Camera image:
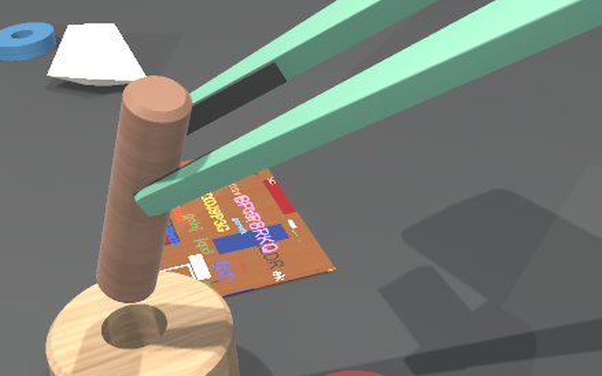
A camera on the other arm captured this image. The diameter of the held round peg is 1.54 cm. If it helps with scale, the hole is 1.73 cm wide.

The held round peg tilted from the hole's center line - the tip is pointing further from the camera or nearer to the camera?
Further

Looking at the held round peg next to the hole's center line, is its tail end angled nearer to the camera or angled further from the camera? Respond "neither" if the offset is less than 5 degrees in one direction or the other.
Nearer

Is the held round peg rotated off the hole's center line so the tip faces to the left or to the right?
Left

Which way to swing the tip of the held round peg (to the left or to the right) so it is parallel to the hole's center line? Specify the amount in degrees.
Right, 13.0 degrees

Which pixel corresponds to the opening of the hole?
(134, 325)

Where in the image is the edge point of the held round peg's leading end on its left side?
(102, 283)

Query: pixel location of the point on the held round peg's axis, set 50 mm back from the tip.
(151, 134)

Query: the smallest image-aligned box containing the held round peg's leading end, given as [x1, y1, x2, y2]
[102, 263, 149, 302]

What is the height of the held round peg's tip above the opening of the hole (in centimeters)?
1.38 cm

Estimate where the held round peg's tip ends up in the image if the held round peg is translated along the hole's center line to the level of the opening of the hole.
(133, 327)
